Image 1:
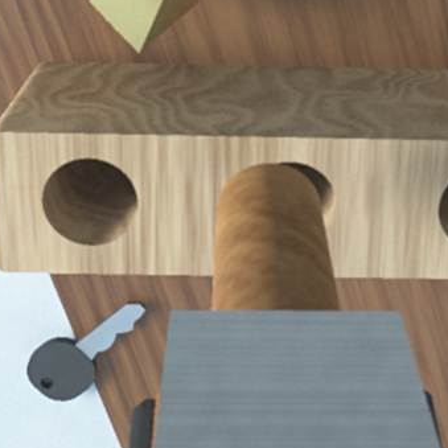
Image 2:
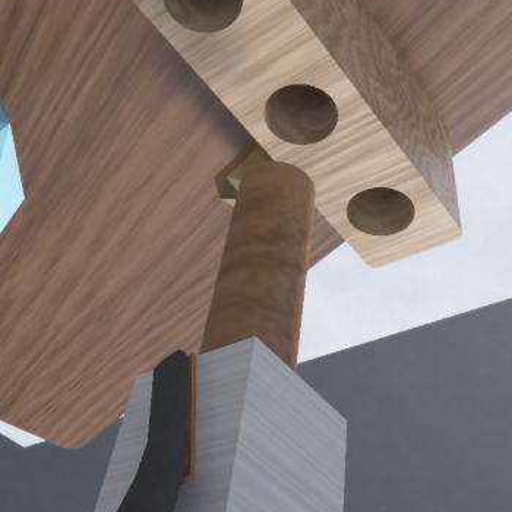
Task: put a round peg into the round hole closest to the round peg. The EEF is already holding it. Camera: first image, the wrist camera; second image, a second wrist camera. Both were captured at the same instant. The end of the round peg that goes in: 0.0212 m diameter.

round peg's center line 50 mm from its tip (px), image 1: [278, 351]
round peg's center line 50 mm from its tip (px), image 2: [250, 340]
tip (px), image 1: [268, 211]
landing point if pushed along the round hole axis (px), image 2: [285, 140]
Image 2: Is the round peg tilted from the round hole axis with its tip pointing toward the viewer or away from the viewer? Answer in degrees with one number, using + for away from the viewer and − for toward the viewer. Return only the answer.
1
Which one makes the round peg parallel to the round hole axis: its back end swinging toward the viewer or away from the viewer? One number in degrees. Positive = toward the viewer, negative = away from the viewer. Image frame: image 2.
-1
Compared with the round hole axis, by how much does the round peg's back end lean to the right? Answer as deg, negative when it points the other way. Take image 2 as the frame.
-1
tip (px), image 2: [277, 190]
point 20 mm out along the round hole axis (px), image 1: [292, 246]
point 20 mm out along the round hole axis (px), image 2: [294, 159]
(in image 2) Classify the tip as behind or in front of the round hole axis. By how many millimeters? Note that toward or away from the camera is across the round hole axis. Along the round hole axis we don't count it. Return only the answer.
behind, 9.9 mm
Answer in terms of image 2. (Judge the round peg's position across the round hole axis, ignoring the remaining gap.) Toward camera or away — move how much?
9.9 mm toward the camera.
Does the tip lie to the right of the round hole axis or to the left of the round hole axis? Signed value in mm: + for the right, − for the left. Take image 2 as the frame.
-3.4
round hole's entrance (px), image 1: [289, 205]
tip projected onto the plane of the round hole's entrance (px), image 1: [267, 168]
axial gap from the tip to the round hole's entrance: 22.5 mm
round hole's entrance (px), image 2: [300, 115]
